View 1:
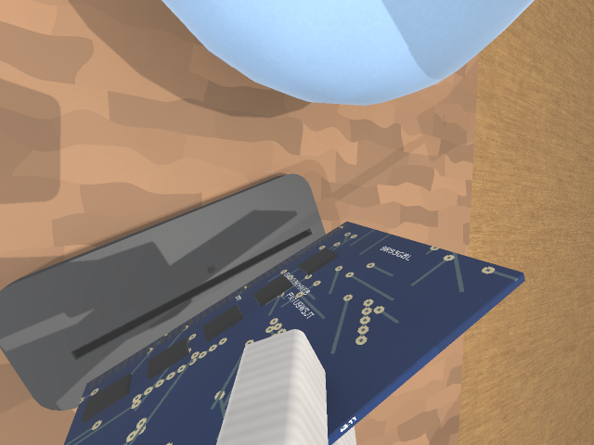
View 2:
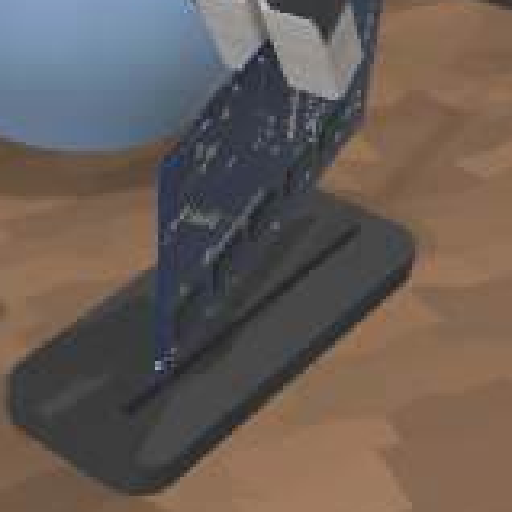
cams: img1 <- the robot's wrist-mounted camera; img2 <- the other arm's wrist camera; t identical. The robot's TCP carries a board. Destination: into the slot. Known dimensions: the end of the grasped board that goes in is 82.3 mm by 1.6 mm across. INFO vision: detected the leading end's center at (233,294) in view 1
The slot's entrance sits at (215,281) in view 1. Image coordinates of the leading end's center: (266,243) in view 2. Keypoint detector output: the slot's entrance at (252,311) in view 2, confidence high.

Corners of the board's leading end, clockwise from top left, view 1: (94,378), (341,224), (343,228), (98,382)
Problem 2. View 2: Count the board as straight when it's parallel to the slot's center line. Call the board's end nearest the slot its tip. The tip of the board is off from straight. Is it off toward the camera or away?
away
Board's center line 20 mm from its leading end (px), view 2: (274,168)
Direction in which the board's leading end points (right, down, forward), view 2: [0.12, 0.65, 0.75]
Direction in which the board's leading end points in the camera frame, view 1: [-0.38, -0.16, 0.91]
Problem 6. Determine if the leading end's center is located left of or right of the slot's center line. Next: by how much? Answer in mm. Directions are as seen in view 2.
0.3 mm right
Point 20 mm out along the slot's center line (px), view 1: (236,296)
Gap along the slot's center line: 17.1 mm
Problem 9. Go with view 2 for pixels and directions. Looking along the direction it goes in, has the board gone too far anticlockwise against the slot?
Yes
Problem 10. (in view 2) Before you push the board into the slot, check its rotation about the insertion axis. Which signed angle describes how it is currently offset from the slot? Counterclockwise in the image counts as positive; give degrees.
+8°
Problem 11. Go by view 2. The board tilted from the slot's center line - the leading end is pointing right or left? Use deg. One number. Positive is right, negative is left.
+3
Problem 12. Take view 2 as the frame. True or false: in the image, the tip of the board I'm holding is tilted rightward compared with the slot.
True
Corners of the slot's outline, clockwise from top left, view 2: (124,406), (353,225), (363,229), (134,412)
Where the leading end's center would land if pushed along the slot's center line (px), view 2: (254,311)
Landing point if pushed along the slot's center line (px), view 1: (216,281)
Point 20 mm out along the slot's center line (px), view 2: (266,231)
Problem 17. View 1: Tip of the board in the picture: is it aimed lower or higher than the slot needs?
higher
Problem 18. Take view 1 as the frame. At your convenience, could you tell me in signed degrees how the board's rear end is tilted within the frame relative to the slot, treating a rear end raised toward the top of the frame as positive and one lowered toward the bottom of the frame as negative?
-6°
